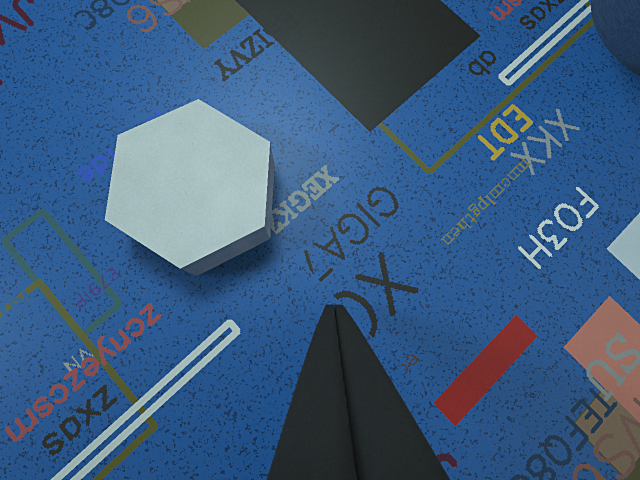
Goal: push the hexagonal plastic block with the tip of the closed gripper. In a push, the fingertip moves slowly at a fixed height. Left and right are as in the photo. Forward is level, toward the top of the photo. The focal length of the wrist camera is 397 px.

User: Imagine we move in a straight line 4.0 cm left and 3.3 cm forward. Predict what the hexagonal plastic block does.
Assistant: It slides along with almost no turn.

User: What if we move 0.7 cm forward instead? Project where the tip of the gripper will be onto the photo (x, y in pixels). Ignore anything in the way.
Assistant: (334, 289)

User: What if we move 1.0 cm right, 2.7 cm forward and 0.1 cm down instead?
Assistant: (358, 240)

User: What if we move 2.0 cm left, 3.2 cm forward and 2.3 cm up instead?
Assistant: (277, 208)

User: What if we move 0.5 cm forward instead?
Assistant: (334, 295)
